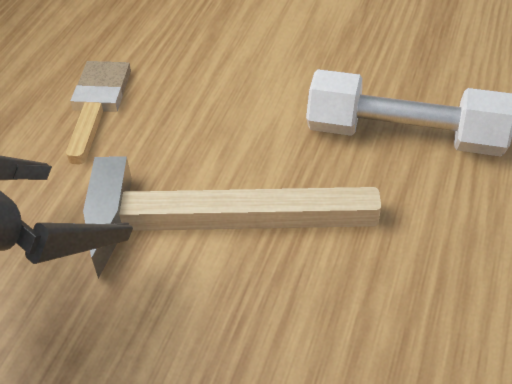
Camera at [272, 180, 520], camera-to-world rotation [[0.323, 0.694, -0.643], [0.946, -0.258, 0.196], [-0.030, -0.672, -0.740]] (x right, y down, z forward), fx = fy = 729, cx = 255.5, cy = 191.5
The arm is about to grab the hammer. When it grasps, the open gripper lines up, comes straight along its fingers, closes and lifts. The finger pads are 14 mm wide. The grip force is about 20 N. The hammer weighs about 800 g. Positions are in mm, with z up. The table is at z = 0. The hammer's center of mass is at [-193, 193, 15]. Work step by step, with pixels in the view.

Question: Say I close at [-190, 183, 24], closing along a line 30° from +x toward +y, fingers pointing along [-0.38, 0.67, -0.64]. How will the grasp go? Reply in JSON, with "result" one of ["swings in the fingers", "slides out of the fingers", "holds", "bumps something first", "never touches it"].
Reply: Open fingertips: [76, 178] and [150, 232]
Their height above the table: 24 mm
Way in: clear.
The fingers overlap it by 20 mm from their tips.
Width at the pads: 54 mm
Once gripped, the pads press on it about 25° from head-on.
Weight: about 800 g
Center of mass: [123, 205]
That's more twist than the pads can resist.
Answer: {"result": "swings in the fingers"}
